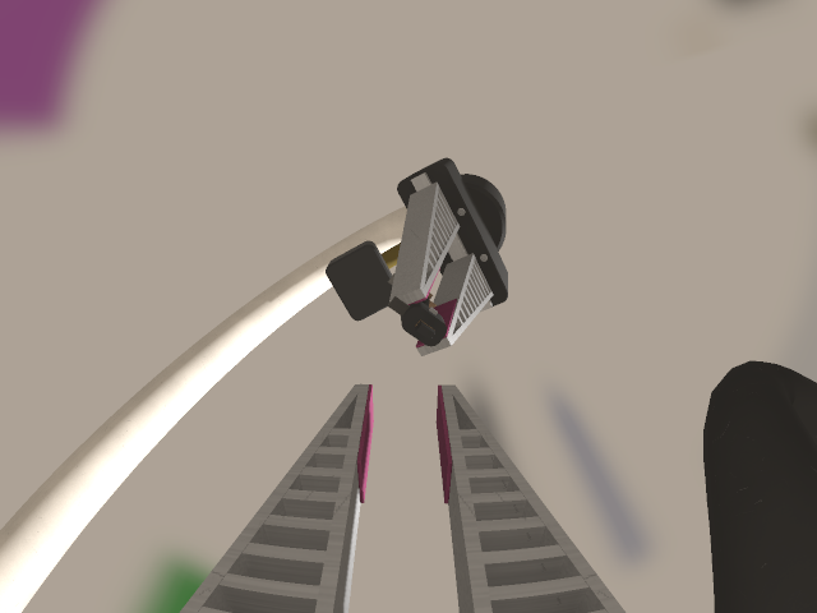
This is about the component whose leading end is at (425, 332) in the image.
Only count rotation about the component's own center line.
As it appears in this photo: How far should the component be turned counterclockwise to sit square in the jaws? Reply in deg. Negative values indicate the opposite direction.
-25.1

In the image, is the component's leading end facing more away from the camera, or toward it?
Toward

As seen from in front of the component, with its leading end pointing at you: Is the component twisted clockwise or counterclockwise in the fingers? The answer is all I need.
Counterclockwise
